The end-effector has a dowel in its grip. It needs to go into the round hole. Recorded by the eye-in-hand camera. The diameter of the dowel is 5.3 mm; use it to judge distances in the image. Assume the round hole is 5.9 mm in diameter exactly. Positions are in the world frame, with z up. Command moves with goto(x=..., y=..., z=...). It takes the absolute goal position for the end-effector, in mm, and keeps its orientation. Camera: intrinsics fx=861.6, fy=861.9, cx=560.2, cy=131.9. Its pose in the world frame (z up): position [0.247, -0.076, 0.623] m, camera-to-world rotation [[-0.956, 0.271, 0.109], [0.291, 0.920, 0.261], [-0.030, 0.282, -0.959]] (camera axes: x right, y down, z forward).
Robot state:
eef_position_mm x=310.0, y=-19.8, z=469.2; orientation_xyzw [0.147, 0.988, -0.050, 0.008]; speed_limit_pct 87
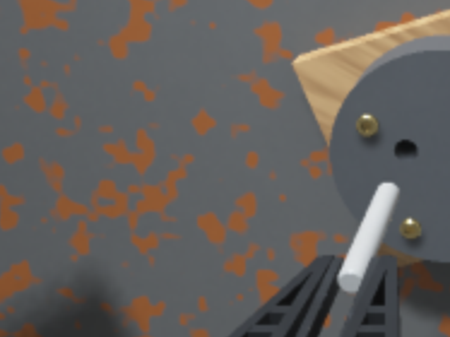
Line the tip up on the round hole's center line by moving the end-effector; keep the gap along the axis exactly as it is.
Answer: goto(x=307.5, y=-22.7, z=469.5)
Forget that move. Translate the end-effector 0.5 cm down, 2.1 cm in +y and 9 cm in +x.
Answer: goto(x=400.0, y=1.2, z=464.2)
